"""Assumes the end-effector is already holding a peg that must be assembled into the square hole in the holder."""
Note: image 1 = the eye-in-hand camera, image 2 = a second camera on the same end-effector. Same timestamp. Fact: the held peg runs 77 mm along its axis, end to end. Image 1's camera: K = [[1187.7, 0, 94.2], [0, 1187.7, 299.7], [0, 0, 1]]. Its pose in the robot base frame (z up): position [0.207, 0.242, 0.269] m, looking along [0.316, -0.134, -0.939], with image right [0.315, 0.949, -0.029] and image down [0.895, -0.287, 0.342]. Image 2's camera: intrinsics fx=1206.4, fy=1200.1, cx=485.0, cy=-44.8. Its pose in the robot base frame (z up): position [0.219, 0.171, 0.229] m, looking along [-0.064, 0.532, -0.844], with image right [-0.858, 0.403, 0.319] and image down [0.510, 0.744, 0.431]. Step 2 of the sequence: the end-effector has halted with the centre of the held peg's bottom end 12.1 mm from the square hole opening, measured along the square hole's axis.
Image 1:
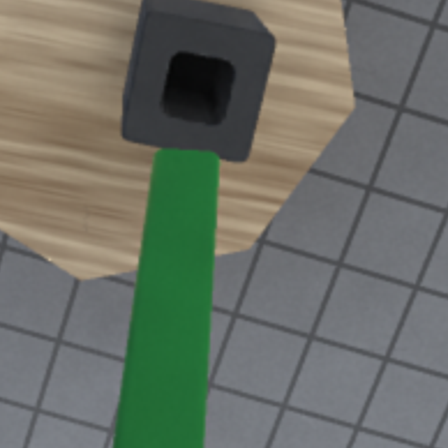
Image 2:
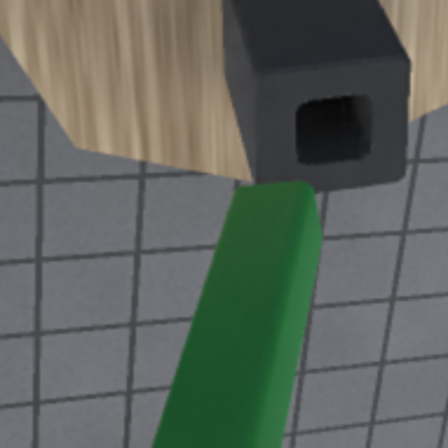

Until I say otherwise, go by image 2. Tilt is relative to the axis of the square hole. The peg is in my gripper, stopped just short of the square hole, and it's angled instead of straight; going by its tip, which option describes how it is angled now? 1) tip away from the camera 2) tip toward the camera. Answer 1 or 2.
1

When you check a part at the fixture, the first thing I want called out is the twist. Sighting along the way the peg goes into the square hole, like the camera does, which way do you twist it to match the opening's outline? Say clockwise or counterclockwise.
clockwise

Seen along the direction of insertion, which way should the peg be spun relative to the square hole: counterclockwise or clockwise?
It should be spun clockwise.

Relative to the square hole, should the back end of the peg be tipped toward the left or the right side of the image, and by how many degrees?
Toward the right side, 18 degrees

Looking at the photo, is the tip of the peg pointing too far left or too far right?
It's pointing too far right.

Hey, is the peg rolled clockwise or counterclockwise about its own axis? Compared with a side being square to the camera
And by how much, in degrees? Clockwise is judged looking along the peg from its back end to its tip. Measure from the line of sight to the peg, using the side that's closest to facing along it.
counterclockwise, 22 degrees

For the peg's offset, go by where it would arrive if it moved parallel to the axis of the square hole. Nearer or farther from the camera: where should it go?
farther

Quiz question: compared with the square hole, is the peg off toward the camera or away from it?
Toward it
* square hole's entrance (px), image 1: [197, 89]
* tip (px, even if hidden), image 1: [185, 176]
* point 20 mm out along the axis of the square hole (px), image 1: [208, 123]
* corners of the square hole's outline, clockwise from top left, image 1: [172, 49], [237, 62], [222, 127], [158, 115]
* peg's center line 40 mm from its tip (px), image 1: [160, 434]
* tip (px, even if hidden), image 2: [278, 213]
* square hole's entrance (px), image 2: [334, 130]
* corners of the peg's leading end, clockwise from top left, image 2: [237, 187], [308, 181], [319, 239], [250, 245]
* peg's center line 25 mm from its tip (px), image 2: [222, 430]
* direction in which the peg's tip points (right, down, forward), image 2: [0.00, -0.41, 0.91]
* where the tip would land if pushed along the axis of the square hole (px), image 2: [257, 138]
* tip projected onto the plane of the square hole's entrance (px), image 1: [181, 151]
